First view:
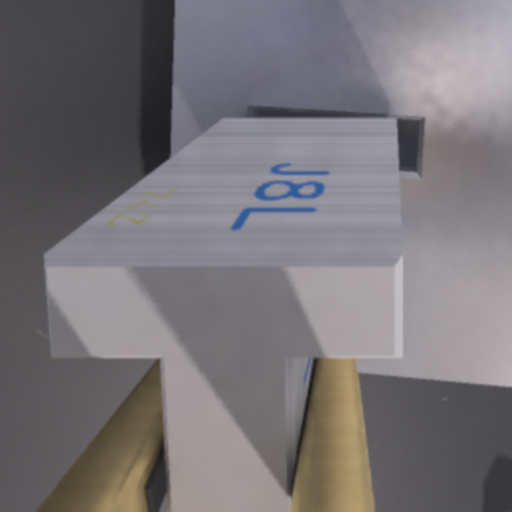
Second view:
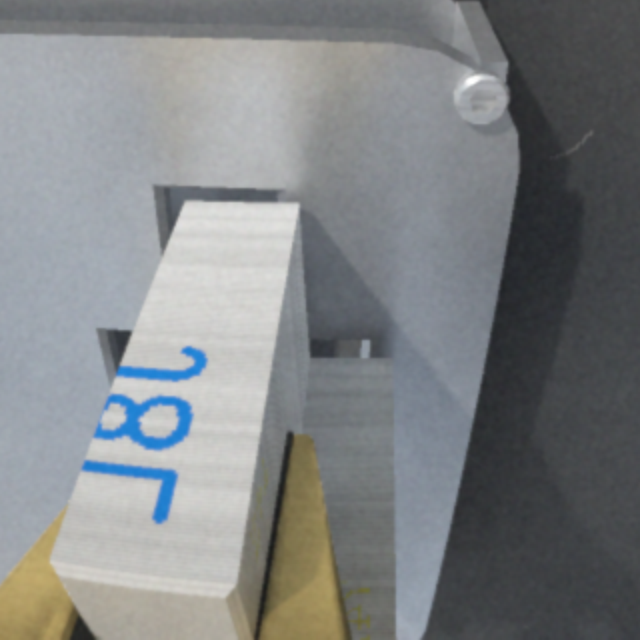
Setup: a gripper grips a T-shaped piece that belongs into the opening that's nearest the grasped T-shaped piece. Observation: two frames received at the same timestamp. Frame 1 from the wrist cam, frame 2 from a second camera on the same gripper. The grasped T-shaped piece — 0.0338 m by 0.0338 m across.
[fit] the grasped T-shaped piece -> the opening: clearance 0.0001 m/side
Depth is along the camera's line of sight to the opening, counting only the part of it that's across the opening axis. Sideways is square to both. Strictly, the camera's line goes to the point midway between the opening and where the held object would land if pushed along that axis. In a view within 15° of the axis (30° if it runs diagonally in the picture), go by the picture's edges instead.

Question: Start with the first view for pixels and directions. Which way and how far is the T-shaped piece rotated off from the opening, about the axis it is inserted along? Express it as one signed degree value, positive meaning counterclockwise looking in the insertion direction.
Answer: +3°
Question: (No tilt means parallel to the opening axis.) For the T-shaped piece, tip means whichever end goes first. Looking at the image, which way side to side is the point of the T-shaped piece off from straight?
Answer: Left
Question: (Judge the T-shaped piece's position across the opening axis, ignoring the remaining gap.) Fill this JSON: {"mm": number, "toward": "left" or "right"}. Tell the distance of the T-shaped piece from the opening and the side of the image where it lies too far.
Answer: {"mm": 3.3, "toward": "left"}
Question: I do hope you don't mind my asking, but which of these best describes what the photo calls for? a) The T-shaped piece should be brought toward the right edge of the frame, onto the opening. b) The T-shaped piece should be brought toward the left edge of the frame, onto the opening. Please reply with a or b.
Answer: a
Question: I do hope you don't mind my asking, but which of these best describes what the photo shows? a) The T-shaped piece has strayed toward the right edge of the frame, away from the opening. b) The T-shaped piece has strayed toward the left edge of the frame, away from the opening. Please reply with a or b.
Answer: b
